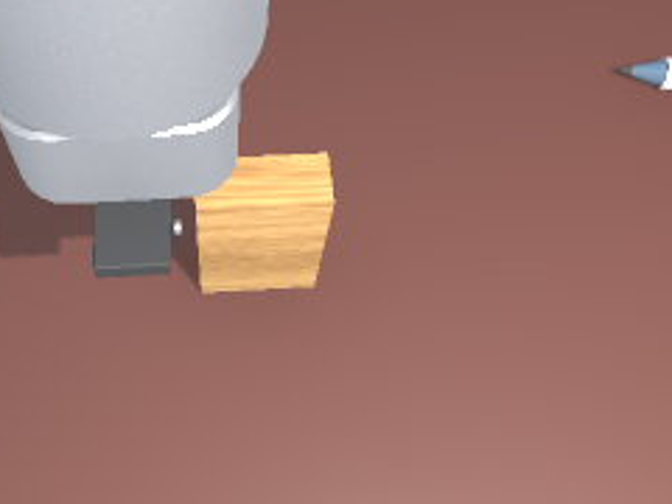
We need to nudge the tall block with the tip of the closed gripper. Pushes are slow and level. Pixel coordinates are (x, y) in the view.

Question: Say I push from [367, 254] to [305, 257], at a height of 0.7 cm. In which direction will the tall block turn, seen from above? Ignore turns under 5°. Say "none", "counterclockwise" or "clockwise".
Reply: none
